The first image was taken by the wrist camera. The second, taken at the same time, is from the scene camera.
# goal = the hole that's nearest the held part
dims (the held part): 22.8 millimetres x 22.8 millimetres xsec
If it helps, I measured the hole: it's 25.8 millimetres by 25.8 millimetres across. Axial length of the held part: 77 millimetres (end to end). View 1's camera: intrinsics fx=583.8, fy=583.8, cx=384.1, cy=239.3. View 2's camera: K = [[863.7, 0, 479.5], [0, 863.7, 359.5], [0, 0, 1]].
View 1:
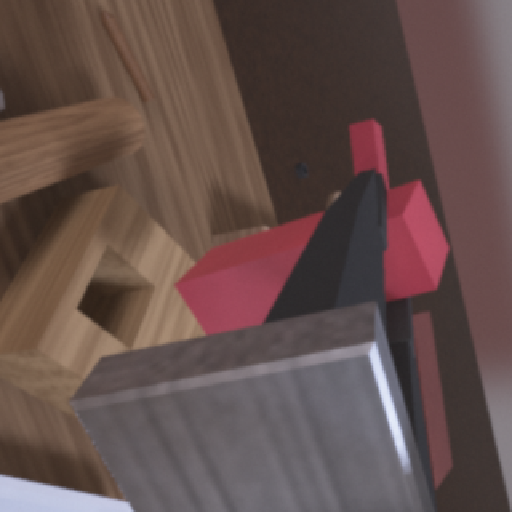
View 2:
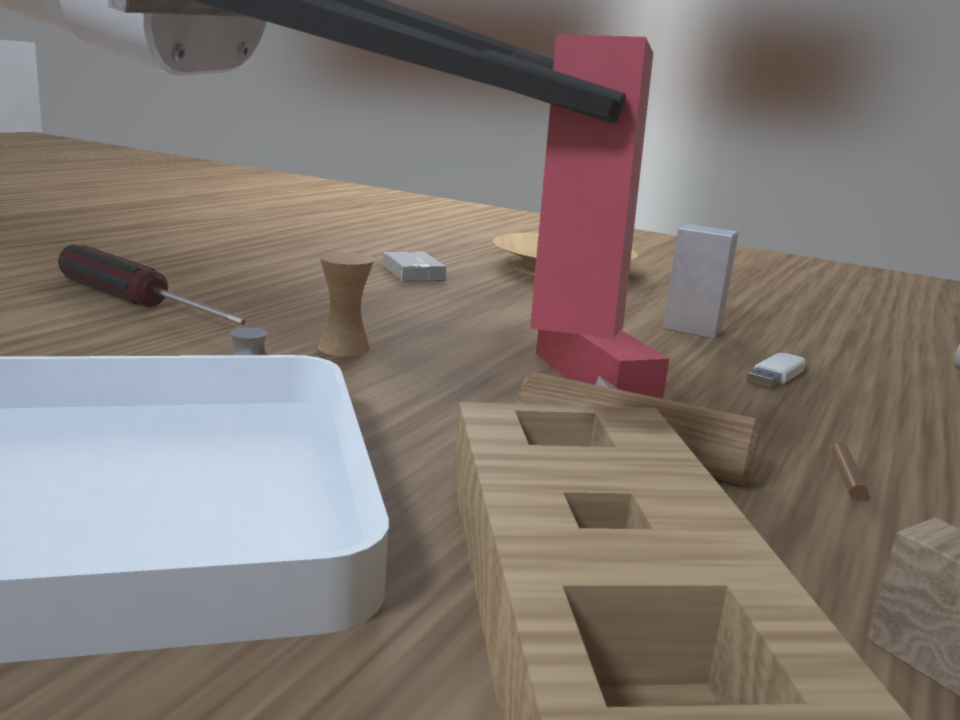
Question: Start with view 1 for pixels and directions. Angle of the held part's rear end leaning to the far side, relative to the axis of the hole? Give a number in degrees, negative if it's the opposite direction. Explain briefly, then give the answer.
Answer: If it were straight, the held part would be seen about 55° from end-on
It's seen about 50° from end-on
Its rear end leans 55 - 50 = 5° to the near side, so its leading end points to the far side
Answer: -5
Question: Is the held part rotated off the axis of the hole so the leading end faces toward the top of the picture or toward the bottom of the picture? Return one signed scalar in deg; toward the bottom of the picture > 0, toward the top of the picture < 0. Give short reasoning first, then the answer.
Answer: Leading end at [211, 294]
50 mm back along its center line: [344, 256]
If it were straight, that would be at [354, 271]
The difference has a component of 16.5 px toward the top of the picture
At about 3.41 px/mm, that's 16.5 / 3.41 = 4.8 mm
Its rear end leans asin(4.8 / 50) = 6° that way, so its leading end points toward the bottom of the picture
Answer: 6
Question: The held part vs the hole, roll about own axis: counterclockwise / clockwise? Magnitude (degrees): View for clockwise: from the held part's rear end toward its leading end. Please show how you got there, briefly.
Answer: Across its leading end, its midline runs from [193, 265] to [229, 322]
Matched to the hole, that would run from [187, 275] to [234, 312]
So it's rolled about 23° clockwise
Answer: clockwise, 23 degrees
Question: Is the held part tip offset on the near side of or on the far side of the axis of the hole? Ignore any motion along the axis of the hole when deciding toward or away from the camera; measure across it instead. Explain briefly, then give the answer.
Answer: View 1: leading end at [211, 294], hole at [119, 297]
View 2: leading end at [578, 328], hole at [563, 428]
Let g be the gap along the axis, d the offset away from view 1's camera, and s the offset downward in view 1
s ≈ 4.3 mm
In view 1 it looks 26.9 mm out along the axis: 0.73 g + 0.68 d - 0.01 s = 26.9
In view 2 it looks 28.4 mm out along the axis: 0.92 g - 0.22 d - 0.31 s = 28.4
Solving: g = 33.3 mm, d = 3.9 mm
Answer: far side
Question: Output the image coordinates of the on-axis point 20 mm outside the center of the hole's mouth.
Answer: [168, 288]
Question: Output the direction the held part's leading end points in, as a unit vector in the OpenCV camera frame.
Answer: [-0.88, 0.26, 0.39]
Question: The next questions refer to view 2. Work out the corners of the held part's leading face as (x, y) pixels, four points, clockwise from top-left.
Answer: [529, 328], [546, 318], [623, 327], [613, 338]
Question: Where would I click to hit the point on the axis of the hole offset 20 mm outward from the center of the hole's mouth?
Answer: [571, 365]
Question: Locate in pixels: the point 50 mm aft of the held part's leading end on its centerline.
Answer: [596, 146]
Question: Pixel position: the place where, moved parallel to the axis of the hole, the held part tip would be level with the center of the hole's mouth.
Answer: [564, 435]
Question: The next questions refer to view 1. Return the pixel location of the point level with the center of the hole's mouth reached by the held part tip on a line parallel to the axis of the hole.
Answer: [129, 308]
